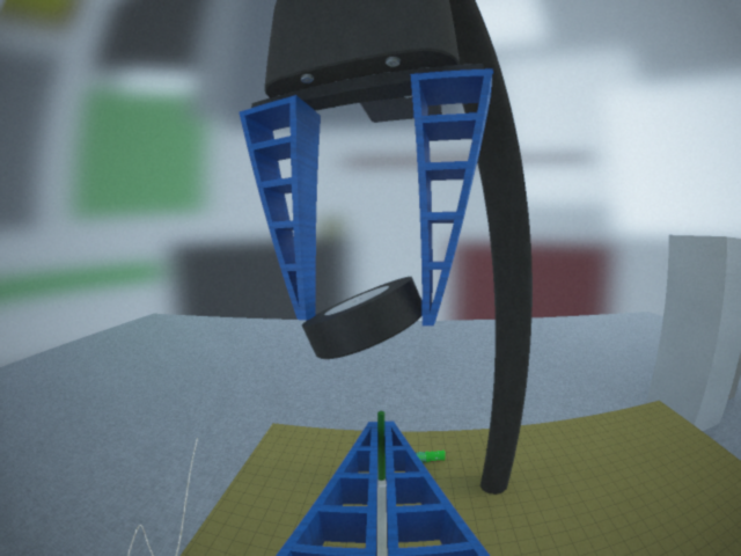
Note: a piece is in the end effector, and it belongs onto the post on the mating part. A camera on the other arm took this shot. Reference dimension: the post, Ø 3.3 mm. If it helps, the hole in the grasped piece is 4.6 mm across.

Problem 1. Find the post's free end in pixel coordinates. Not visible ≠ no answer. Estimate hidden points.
(381, 412)
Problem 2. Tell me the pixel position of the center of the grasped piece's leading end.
(370, 332)
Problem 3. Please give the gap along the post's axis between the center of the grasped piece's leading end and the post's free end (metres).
0.034 m
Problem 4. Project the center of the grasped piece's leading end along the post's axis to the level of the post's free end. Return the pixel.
(372, 411)
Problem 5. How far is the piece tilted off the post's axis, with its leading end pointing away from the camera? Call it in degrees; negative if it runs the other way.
0
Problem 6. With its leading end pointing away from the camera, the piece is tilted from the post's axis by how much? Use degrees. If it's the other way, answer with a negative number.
0
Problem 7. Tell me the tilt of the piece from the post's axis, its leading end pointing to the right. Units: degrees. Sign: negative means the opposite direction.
+22
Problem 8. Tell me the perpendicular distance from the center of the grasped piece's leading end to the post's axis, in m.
0.004 m
